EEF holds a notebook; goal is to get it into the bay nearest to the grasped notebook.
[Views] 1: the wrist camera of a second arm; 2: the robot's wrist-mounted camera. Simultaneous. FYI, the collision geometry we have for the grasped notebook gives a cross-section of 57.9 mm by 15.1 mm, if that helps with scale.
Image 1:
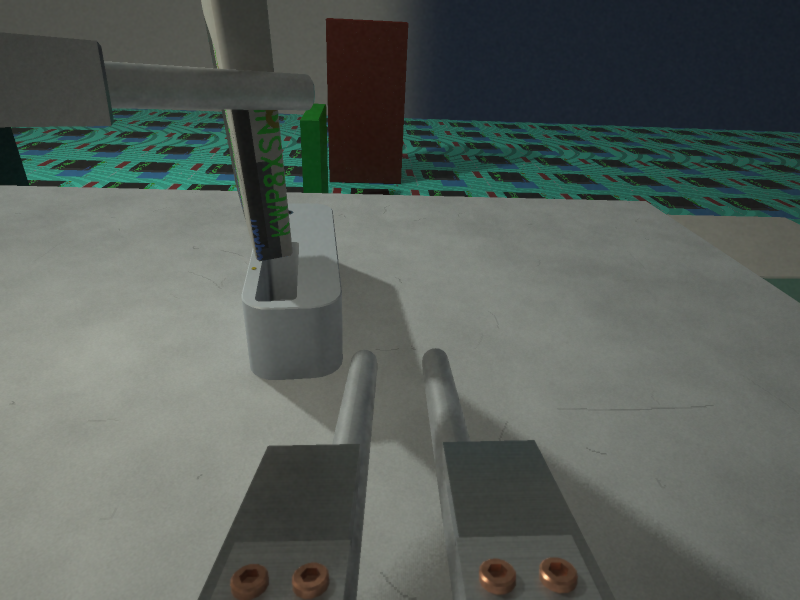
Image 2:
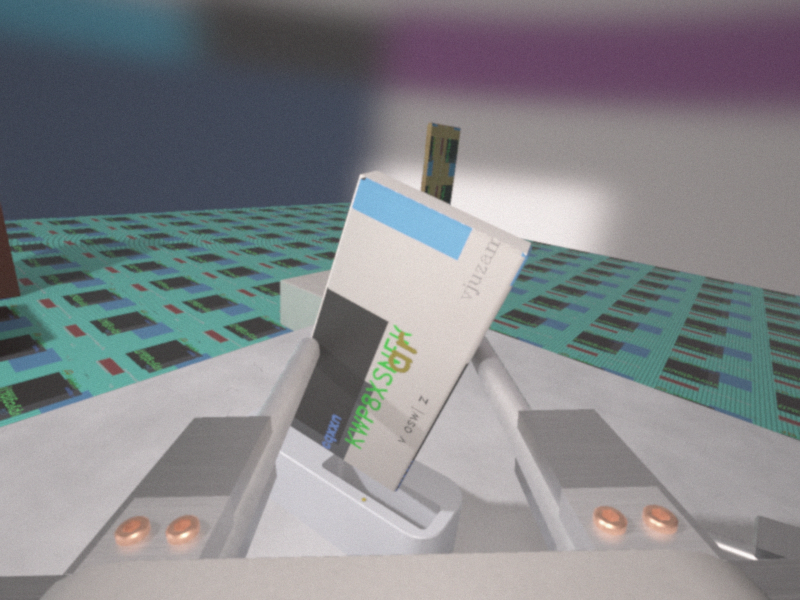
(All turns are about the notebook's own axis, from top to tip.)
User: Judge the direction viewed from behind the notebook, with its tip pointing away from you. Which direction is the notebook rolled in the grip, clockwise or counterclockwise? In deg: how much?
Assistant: Clockwise, 24 deg

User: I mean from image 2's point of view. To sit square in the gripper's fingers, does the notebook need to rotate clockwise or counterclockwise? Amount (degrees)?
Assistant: Counterclockwise, 24 deg

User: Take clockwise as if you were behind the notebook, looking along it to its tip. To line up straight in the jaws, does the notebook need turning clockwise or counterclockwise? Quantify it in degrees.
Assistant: Counterclockwise, 24 deg

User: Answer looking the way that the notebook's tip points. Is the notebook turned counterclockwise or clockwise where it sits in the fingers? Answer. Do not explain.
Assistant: Clockwise
